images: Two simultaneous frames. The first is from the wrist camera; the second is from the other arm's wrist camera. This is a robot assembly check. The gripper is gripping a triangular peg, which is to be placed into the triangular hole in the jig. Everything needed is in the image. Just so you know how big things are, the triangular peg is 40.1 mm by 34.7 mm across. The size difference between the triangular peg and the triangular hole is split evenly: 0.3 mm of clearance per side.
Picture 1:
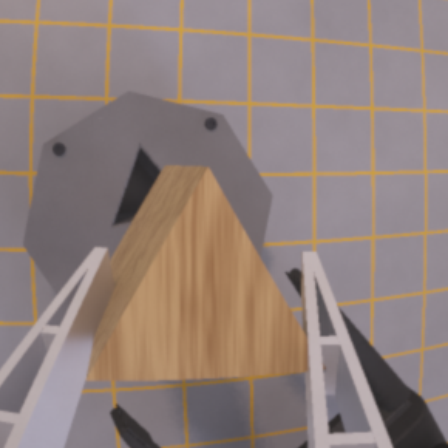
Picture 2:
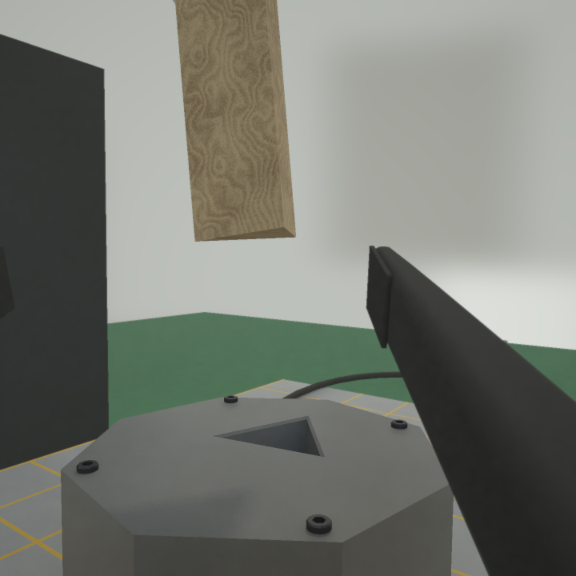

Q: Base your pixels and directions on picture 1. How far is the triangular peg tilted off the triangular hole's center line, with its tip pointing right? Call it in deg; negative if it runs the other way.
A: 6
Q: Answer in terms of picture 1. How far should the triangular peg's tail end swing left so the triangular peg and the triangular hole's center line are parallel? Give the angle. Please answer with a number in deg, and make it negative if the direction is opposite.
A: -6
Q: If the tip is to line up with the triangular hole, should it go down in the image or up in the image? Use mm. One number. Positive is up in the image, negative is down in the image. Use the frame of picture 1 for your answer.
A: 9
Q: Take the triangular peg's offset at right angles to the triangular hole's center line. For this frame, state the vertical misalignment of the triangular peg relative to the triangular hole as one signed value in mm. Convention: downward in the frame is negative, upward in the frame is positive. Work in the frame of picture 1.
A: -9 mm
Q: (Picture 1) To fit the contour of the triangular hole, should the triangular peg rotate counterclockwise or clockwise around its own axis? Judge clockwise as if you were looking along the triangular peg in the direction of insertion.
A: counterclockwise
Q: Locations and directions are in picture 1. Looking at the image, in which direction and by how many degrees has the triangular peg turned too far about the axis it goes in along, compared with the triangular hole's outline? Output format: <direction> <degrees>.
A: clockwise 11
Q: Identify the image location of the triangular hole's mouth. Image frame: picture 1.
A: [149, 194]
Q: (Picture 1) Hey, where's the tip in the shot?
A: [164, 228]
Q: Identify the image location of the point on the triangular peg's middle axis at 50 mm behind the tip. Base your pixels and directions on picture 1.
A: [175, 248]
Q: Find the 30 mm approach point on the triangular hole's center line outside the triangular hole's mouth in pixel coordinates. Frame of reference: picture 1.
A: [158, 197]
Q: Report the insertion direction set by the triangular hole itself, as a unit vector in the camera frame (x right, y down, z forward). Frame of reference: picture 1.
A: [-0.36, 0.07, 0.93]
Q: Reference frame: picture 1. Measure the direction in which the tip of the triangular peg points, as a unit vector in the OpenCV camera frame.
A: [-0.25, 0.07, 0.96]
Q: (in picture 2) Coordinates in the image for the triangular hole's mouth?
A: [281, 434]
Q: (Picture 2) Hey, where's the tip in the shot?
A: [258, 235]
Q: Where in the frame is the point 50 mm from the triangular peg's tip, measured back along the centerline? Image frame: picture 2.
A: [246, 94]
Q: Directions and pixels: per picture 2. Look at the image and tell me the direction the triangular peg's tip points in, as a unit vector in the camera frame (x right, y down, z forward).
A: [0.08, 1.00, 0.01]
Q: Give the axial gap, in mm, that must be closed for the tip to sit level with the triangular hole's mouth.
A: 74 mm
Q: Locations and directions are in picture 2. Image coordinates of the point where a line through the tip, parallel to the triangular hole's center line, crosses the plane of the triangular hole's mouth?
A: [257, 439]
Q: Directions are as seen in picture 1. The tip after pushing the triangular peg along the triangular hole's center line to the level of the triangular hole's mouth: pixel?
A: [140, 212]
